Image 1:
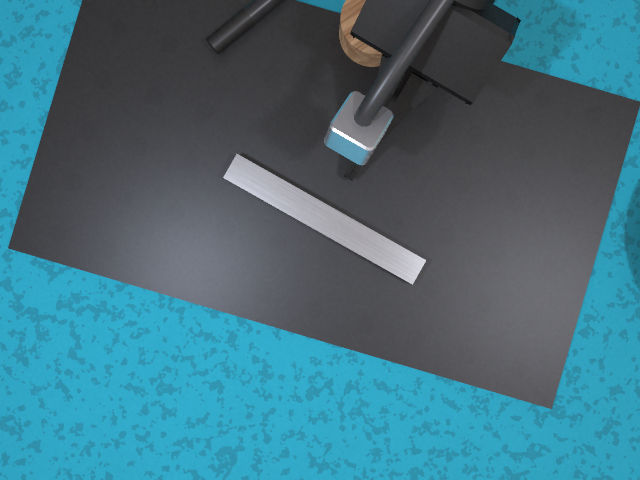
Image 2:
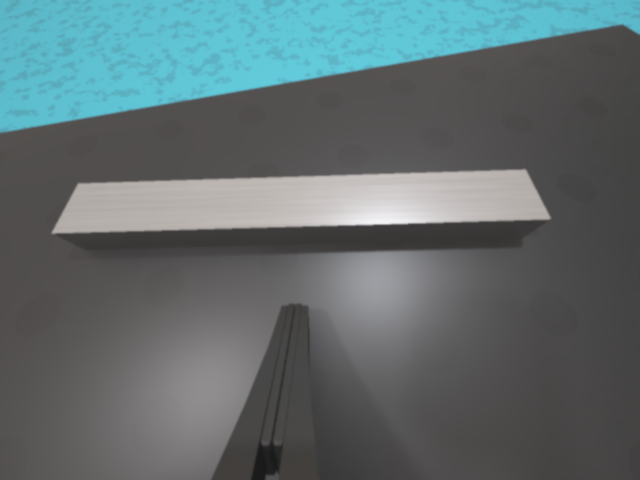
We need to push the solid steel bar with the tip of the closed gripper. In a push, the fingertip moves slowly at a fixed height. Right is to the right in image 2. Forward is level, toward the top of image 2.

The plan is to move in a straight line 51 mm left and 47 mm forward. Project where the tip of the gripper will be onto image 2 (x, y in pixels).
(178, 201)

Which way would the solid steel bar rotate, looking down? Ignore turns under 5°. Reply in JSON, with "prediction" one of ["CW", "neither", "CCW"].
{"prediction": "CW"}

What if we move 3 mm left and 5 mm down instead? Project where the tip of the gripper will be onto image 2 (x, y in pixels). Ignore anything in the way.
(288, 318)

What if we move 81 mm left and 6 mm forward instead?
(63, 299)
